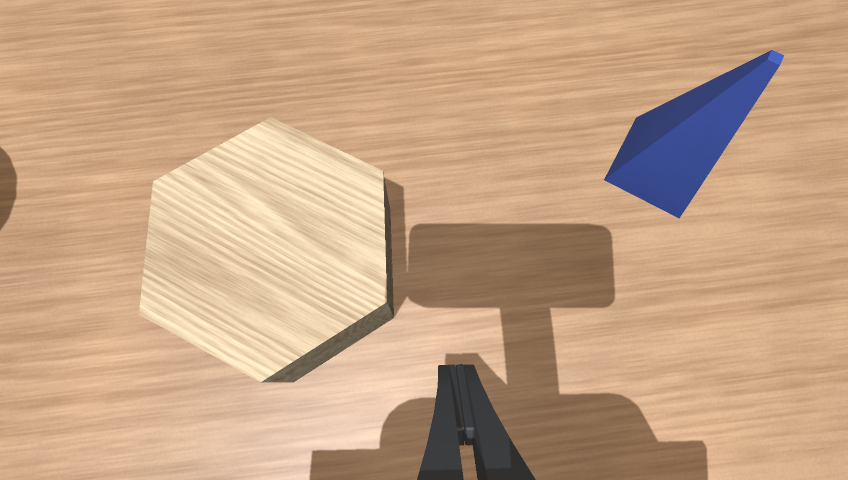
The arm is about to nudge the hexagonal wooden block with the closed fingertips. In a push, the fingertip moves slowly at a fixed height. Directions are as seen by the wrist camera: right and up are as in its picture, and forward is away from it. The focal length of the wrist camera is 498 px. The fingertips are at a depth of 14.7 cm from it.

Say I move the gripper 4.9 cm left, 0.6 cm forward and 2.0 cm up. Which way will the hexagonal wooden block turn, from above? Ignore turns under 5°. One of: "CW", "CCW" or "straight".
CW

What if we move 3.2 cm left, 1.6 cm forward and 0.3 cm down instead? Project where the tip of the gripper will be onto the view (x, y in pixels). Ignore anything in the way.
(353, 366)

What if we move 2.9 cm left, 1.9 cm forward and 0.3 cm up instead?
(364, 347)
